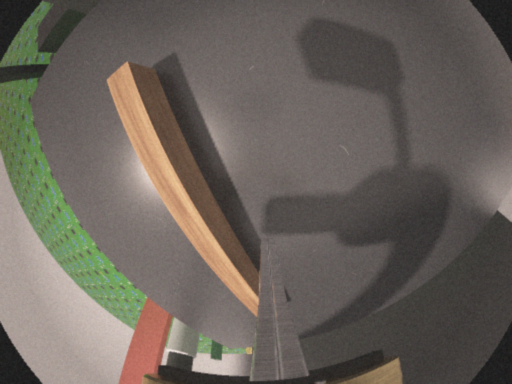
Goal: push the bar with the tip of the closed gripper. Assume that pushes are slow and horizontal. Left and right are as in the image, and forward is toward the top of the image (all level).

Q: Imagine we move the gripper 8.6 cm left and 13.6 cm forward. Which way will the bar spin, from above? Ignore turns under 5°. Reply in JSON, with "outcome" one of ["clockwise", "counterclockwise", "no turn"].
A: {"outcome": "no turn"}
